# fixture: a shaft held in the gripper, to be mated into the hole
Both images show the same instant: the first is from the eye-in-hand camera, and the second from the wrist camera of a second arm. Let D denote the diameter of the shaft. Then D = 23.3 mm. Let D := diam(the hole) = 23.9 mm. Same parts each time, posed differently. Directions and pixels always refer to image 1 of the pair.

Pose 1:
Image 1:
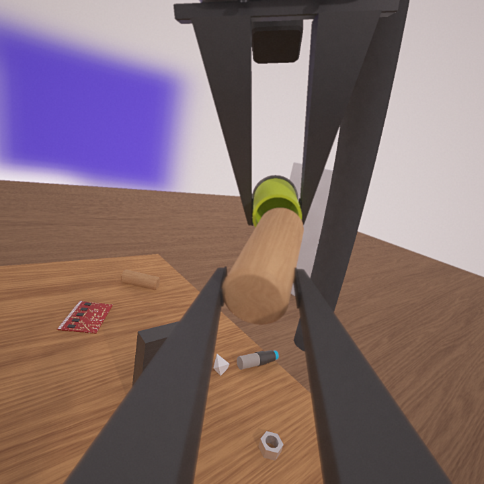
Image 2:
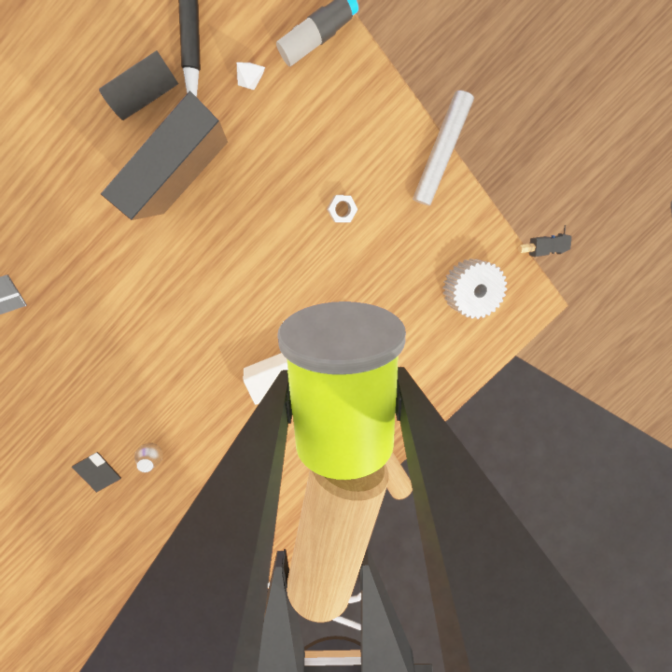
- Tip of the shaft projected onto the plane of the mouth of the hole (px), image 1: (280, 220)

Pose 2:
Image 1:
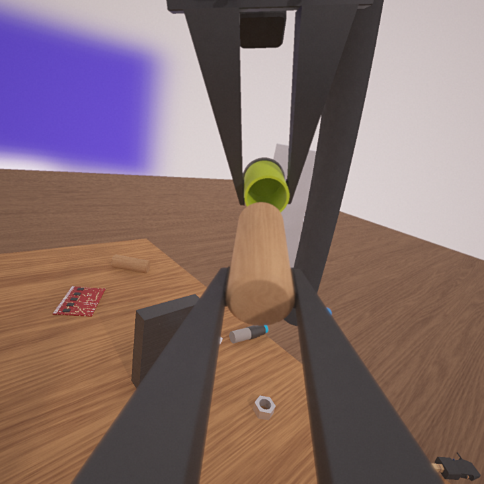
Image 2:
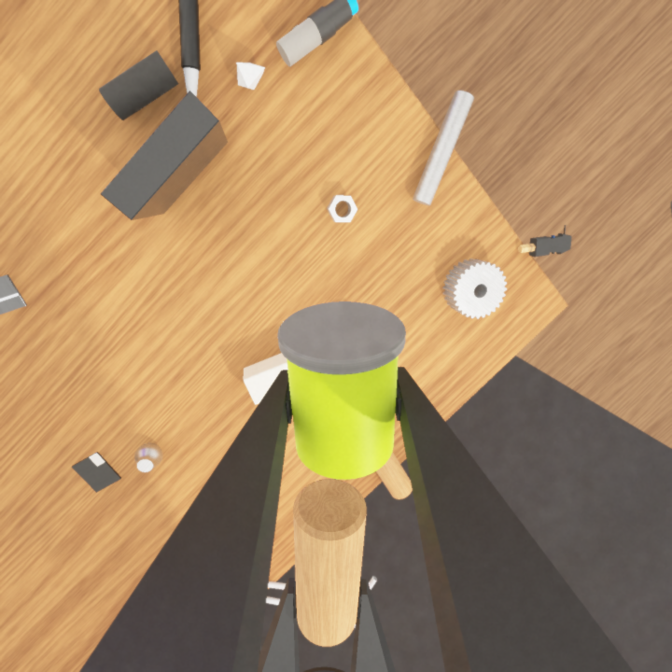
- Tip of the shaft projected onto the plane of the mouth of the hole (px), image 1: (258, 201)

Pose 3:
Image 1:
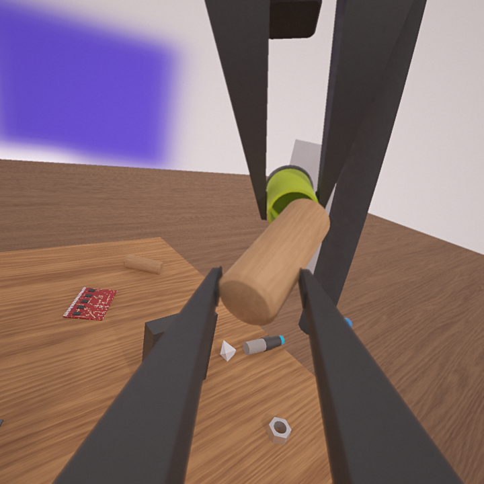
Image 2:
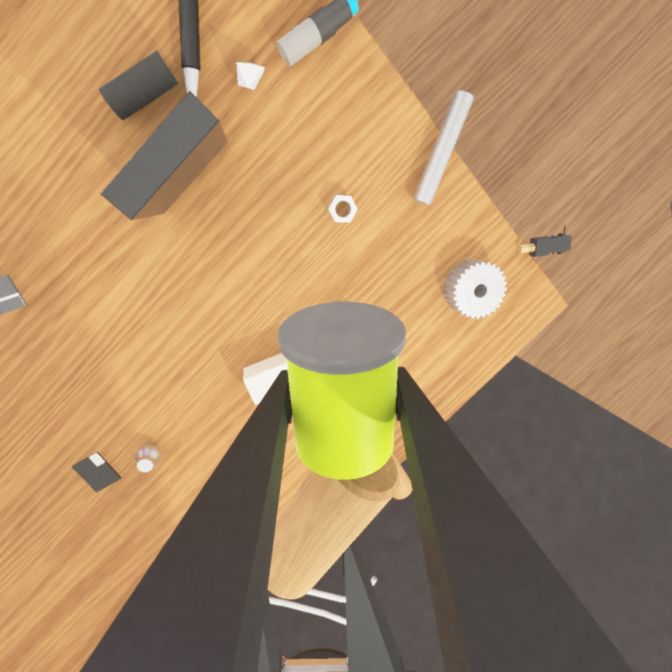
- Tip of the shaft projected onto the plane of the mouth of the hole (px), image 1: (305, 212)

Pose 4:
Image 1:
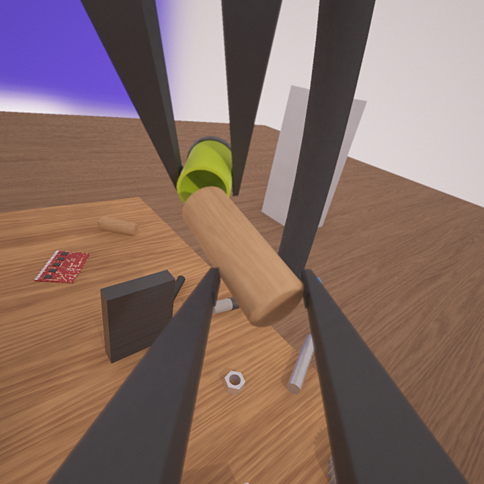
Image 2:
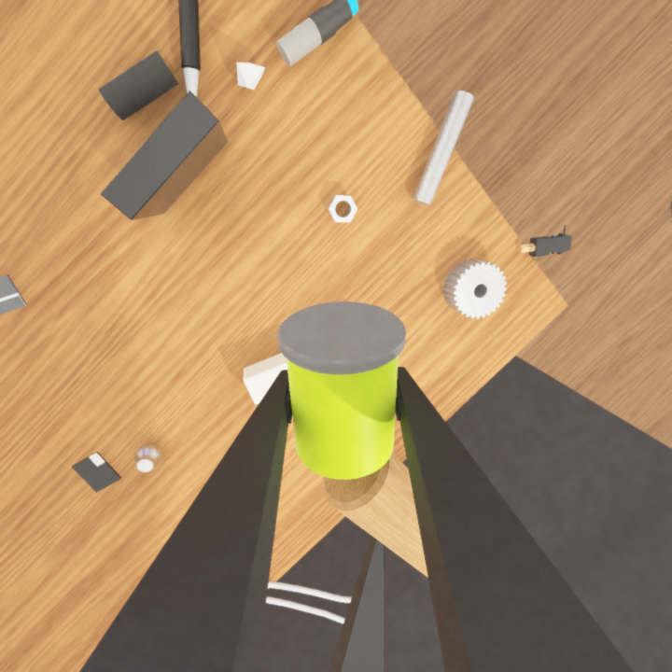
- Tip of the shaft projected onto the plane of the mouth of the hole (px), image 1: (207, 192)
